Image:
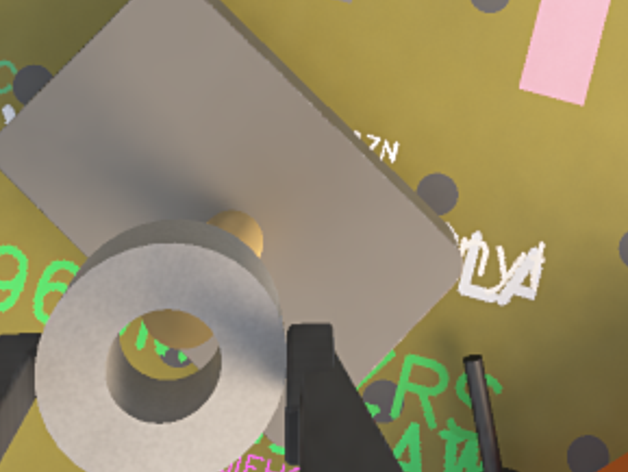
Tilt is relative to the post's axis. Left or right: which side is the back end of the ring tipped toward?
Right
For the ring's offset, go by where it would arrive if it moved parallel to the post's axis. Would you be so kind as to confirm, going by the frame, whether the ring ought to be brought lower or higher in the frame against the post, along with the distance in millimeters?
Higher, 0.6 mm
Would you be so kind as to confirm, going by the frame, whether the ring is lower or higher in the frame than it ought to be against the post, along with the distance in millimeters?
Lower, 0.6 mm
